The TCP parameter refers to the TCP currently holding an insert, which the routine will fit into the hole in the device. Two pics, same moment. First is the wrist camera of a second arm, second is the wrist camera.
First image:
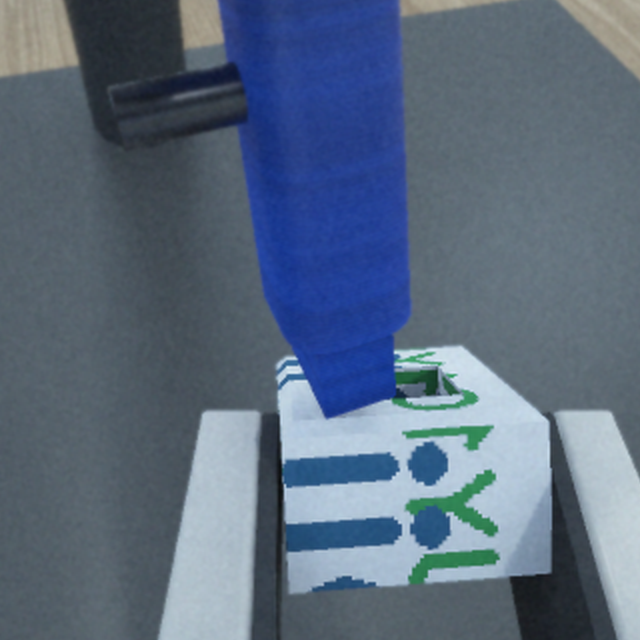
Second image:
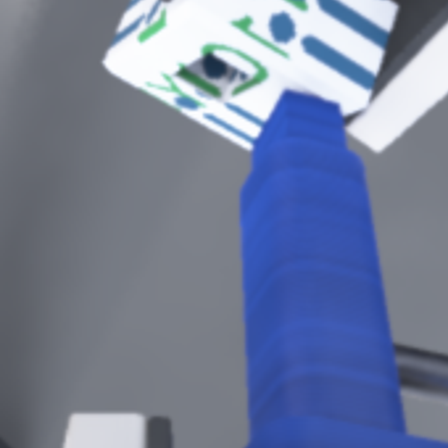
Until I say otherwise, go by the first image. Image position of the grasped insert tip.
(341, 374)

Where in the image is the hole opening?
(413, 381)

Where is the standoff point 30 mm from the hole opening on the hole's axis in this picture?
(402, 109)

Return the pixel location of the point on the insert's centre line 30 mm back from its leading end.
(314, 92)

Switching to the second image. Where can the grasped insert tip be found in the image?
(294, 122)

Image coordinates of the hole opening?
(215, 79)

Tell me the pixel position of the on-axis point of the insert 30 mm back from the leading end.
(316, 339)

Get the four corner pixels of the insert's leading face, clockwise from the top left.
(284, 87), (337, 102), (304, 155), (253, 142)

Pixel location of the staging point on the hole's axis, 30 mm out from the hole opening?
(129, 303)

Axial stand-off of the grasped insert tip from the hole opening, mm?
3.4 mm

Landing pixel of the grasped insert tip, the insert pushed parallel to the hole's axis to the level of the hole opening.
(302, 98)

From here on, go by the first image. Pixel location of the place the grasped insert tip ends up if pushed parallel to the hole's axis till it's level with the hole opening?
(343, 408)

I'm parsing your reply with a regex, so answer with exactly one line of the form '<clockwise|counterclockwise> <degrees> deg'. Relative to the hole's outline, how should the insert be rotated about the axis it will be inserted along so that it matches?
clockwise 13 deg

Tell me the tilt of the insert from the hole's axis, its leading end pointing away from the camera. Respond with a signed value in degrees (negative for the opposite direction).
29

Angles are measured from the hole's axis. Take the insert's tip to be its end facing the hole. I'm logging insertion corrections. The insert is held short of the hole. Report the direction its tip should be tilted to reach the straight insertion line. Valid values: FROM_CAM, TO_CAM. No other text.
TO_CAM

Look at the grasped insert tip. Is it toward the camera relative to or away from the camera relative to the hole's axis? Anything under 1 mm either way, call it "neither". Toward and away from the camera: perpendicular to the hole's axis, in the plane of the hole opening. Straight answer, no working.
toward

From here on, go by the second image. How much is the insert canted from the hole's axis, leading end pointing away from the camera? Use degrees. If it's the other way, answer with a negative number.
25

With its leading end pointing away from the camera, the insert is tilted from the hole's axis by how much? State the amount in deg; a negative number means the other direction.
25
